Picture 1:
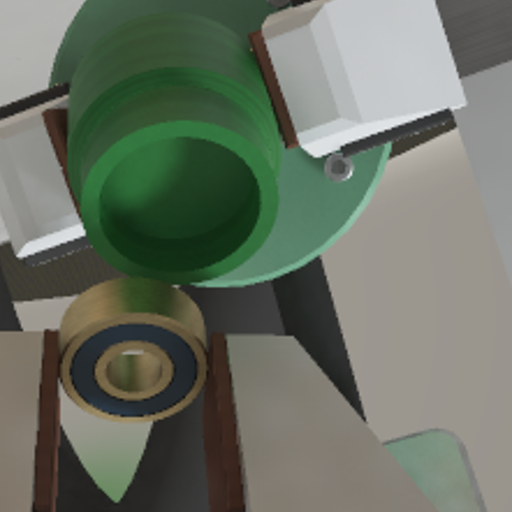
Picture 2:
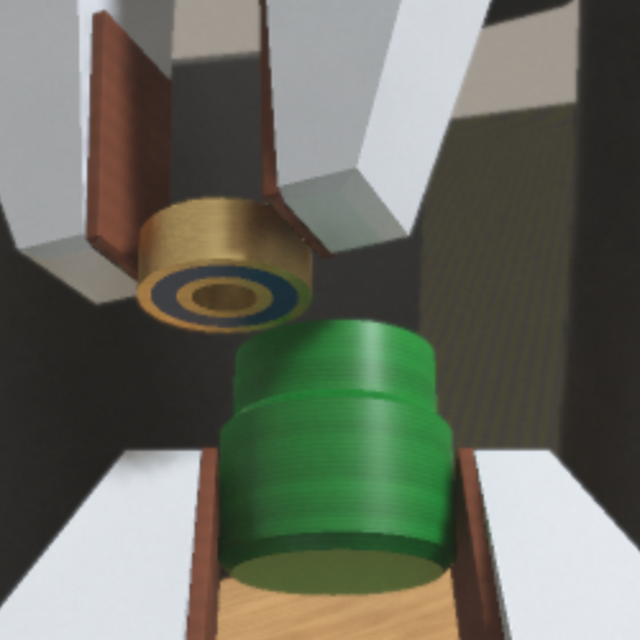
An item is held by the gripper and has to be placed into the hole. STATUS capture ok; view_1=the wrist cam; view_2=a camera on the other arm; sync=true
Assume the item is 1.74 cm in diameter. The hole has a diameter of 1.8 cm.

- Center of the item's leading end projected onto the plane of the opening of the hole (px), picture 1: (131, 329)
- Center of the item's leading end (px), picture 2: (224, 297)

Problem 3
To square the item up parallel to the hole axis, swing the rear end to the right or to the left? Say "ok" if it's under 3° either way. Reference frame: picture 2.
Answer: ok

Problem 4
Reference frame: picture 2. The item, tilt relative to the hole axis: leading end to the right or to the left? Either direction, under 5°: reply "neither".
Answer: neither
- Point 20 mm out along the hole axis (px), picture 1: (193, 325)
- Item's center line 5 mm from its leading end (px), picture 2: (225, 252)
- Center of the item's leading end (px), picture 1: (132, 334)
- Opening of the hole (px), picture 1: (179, 207)

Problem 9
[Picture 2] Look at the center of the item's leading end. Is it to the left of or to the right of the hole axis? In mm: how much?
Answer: 11 mm left

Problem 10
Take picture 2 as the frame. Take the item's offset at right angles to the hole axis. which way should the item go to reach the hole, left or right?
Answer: right
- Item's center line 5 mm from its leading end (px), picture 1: (133, 362)
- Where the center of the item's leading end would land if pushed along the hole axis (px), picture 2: (224, 305)
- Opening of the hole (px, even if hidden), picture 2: (334, 359)
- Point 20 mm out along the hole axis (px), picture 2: (332, 198)

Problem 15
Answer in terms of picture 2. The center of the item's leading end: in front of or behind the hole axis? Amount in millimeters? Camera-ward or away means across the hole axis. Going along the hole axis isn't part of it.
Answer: 14 mm in front

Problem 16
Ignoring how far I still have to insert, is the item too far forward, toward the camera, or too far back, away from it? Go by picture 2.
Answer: It's too far forward.

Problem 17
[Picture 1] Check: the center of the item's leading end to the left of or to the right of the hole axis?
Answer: Left

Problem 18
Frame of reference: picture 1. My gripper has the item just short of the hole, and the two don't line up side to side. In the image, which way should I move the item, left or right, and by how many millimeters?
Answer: Right, 7 mm

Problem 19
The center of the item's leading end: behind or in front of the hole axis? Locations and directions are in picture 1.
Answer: Behind

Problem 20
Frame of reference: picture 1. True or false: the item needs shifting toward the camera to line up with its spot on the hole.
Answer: True
